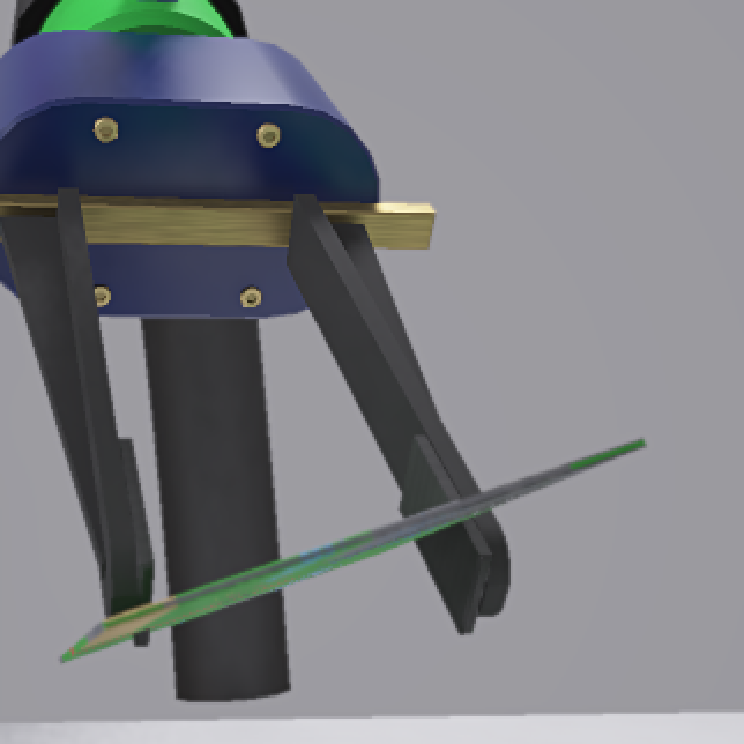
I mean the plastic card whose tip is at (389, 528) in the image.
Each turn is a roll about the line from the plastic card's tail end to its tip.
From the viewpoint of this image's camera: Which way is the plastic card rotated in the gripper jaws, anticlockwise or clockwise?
anticlockwise
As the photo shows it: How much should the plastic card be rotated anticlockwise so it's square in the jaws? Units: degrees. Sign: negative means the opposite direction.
-17
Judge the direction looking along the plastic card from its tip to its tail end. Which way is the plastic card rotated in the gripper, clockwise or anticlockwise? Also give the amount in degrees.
17° anticlockwise
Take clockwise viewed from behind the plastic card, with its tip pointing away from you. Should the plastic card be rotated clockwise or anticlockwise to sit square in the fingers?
anticlockwise
